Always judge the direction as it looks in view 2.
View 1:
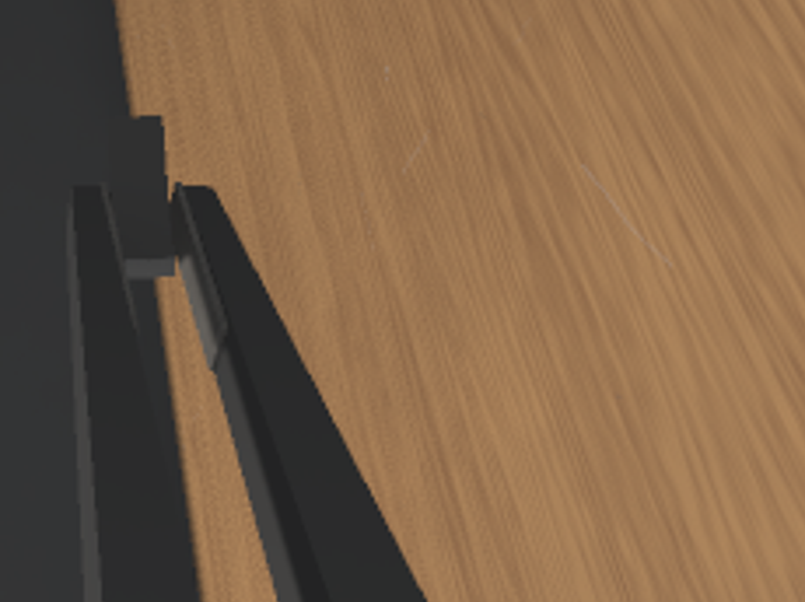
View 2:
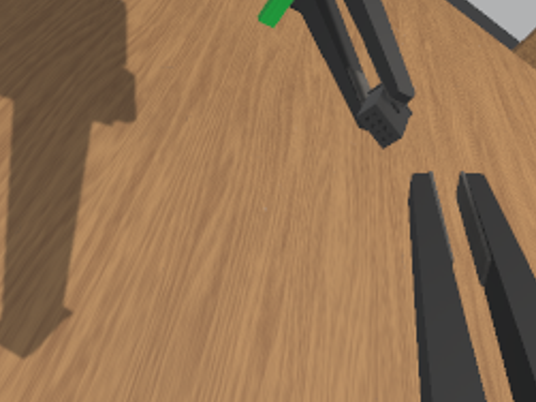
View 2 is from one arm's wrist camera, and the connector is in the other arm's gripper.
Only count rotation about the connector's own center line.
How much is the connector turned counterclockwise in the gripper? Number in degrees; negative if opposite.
-13.4
